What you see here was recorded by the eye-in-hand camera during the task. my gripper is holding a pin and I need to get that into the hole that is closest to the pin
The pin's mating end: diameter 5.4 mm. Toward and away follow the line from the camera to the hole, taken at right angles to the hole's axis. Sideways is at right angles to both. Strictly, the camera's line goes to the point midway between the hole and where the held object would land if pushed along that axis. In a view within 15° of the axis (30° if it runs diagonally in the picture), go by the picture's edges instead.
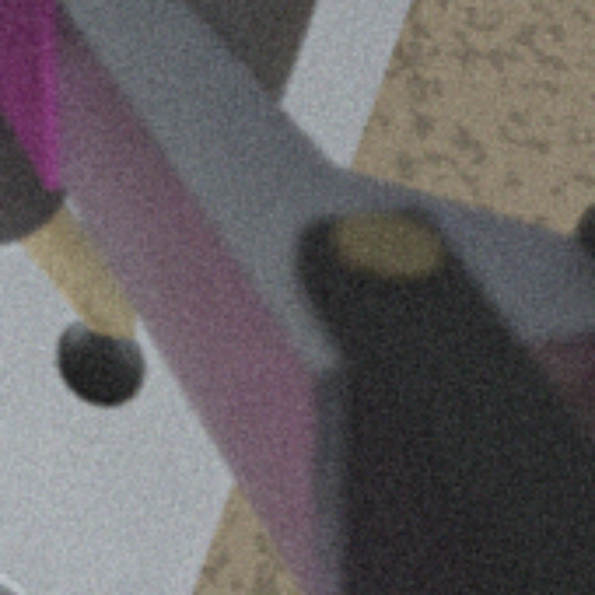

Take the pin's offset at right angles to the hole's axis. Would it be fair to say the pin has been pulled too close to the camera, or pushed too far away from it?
pushed
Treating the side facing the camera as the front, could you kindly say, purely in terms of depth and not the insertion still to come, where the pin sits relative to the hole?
Behind it
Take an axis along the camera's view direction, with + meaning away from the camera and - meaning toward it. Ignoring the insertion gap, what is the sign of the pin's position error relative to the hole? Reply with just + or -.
+
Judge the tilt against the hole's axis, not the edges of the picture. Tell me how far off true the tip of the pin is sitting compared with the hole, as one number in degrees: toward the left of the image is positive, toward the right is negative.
-19°
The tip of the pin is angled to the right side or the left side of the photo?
It is angled to the right side.
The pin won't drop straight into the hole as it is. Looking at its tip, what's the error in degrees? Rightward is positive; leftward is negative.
+19°
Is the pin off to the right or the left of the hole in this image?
The right
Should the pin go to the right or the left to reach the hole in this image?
The left
